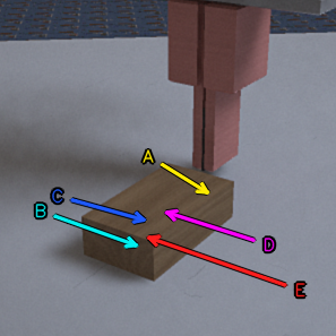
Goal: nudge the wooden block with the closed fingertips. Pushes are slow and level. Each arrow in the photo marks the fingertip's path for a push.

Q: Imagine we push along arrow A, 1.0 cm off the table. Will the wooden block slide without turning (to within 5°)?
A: No
